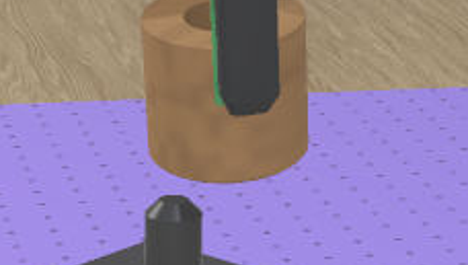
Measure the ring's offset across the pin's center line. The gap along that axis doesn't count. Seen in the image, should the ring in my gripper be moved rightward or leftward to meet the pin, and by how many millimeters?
Leftward, 5.6 mm
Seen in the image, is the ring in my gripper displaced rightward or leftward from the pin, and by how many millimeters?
Rightward, 5.6 mm
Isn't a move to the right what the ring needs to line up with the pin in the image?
No
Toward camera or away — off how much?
3.8 mm toward the camera.
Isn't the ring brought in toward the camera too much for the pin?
Yes
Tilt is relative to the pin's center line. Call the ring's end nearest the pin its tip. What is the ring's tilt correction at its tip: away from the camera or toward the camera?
The tip needs 10° toward the camera.
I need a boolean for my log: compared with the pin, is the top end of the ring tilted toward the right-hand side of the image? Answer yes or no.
no
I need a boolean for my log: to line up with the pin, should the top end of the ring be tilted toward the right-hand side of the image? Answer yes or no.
yes
